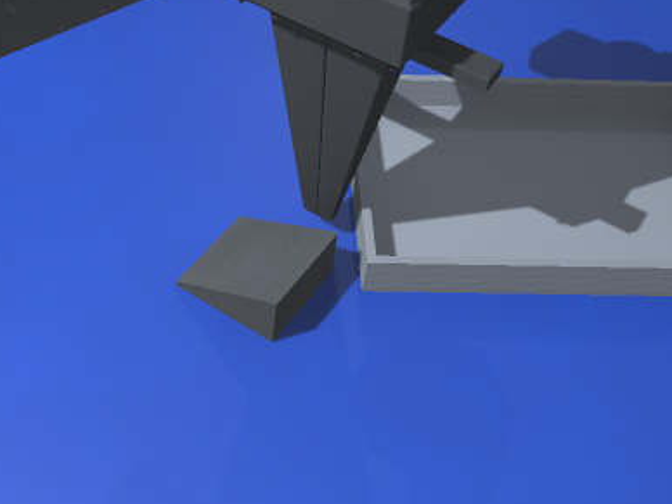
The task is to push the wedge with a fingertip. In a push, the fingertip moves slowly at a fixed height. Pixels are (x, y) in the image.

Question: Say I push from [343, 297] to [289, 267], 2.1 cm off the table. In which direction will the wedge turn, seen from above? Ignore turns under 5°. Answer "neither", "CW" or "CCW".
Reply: neither
